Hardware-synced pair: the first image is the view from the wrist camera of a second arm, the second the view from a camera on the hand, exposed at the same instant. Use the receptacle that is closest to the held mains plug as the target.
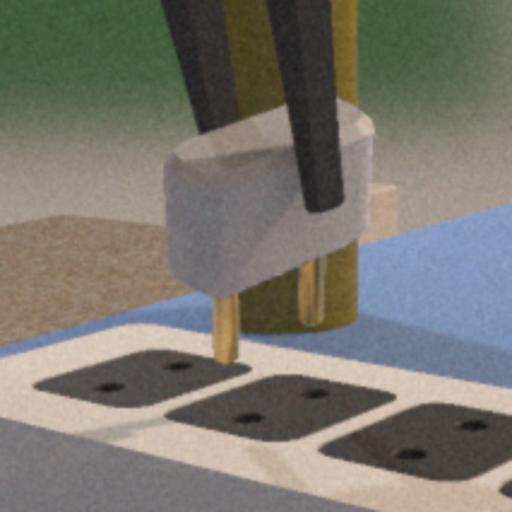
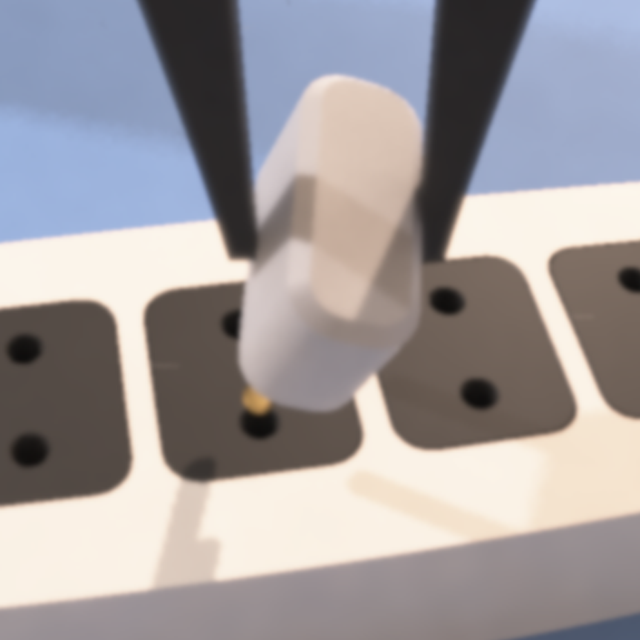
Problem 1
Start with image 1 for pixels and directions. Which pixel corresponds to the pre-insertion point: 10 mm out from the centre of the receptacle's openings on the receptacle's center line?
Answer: (281, 350)
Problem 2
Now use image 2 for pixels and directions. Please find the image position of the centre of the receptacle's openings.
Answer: (249, 371)
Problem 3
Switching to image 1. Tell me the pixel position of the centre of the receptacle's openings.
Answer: (282, 405)
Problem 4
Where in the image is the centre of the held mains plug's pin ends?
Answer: (269, 338)
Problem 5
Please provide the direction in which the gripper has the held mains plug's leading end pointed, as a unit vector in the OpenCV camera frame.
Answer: [-0.02, 0.77, 0.64]
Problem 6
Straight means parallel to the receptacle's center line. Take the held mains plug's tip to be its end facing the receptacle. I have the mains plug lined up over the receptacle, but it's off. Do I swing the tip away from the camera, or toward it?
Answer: Toward the camera.
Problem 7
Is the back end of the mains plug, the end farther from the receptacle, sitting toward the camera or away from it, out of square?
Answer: Toward the camera
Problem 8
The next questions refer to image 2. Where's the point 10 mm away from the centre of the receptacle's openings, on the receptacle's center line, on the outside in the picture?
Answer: (250, 330)
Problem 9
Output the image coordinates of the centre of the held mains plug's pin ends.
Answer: (262, 338)
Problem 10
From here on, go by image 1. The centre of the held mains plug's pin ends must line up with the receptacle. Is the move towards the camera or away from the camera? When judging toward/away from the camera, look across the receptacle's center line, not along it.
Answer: away
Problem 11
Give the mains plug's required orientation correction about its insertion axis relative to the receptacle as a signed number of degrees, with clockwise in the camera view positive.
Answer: -12.0°
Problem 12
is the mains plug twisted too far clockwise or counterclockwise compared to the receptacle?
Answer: clockwise
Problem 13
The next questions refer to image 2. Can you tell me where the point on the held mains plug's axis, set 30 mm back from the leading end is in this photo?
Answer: (337, 232)
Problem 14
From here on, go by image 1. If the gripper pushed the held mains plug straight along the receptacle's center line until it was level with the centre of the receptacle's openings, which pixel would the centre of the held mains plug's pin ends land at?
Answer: (271, 412)
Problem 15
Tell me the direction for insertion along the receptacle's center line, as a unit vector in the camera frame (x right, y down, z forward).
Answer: [0.01, 0.94, 0.33]
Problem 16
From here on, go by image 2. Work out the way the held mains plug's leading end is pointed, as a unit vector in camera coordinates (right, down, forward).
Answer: [-0.35, 0.43, 0.83]
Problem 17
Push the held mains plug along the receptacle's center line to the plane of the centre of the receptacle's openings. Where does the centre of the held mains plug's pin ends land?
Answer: (260, 394)
